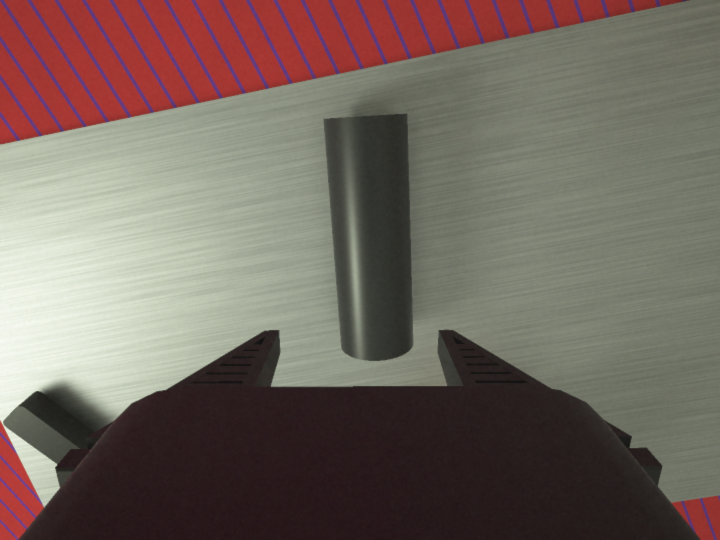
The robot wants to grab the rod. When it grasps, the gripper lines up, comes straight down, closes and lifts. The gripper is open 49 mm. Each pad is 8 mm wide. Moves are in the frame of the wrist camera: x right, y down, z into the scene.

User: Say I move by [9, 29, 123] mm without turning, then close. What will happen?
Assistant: The fingers miss it, and close on air.

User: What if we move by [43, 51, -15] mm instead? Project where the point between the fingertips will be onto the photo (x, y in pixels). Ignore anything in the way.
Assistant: [515, 531]

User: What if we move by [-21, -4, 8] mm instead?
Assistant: [295, 325]

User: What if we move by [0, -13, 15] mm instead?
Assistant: [359, 297]

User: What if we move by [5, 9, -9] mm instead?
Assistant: [377, 375]
